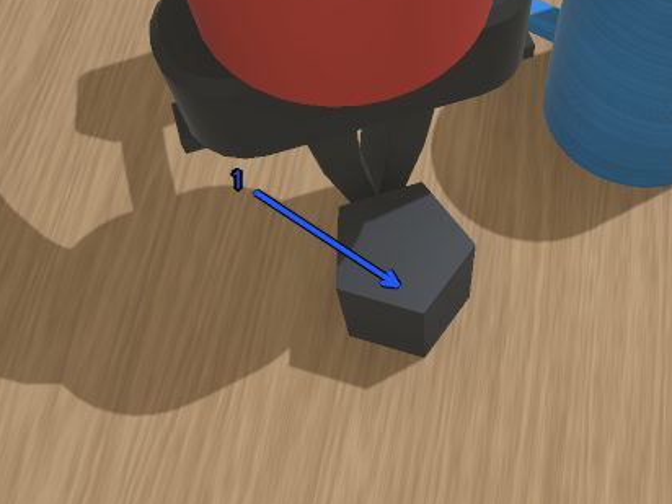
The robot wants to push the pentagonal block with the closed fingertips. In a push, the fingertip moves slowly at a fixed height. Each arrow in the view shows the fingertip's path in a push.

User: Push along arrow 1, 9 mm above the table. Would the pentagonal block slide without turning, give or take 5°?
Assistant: Yes
